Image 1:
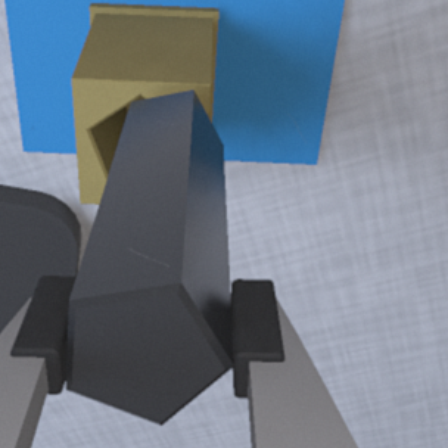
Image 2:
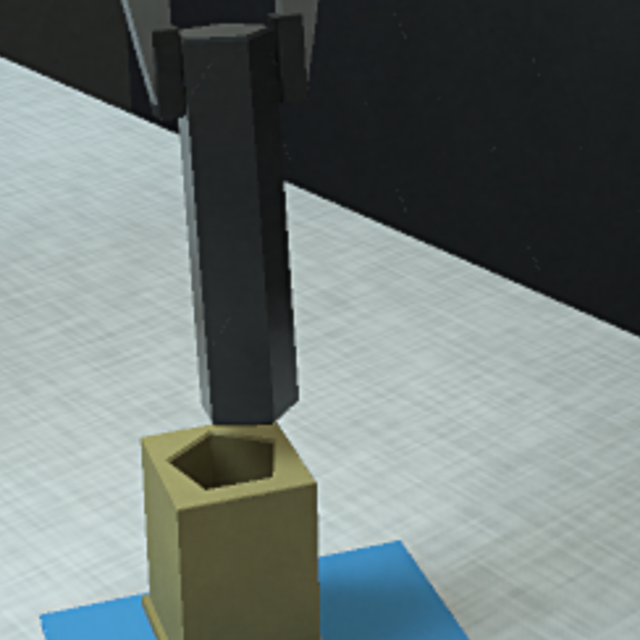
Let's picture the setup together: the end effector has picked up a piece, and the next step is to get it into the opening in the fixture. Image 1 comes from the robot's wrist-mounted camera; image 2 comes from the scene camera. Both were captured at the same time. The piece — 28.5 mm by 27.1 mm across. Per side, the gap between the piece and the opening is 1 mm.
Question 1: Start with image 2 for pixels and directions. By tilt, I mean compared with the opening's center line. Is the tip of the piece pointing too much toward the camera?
Yes
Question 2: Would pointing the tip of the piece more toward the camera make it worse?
Yes
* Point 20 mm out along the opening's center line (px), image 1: x=135, y=182
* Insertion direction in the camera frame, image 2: [0.02, 0.94, 0.34]
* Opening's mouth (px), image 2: x=226, y=458
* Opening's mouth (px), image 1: x=141, y=148
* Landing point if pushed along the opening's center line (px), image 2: x=249, y=438
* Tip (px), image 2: x=248, y=411
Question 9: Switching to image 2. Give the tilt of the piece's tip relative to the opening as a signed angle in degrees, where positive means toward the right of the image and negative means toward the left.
+2.1°
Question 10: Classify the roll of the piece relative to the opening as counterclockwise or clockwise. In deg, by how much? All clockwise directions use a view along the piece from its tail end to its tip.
Clockwise, 22.9 degrees
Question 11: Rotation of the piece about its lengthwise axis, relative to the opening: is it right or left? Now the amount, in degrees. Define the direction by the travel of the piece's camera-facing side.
Left, 22.9 degrees
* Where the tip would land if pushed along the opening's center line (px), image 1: x=172, y=122
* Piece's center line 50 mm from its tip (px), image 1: x=162, y=207
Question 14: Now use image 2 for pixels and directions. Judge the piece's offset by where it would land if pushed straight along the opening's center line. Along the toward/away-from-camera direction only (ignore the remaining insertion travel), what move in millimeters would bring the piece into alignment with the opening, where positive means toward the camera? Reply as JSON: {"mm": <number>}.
{"mm": 10.8}
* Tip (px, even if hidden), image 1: x=171, y=136
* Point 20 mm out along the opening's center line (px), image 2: x=224, y=395
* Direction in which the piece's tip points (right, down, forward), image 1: [0.04, -0.54, 0.84]
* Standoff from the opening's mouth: 8.6 mm
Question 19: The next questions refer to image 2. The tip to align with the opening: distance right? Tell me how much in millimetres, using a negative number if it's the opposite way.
-6.7
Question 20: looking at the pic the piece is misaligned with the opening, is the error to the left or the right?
to the right
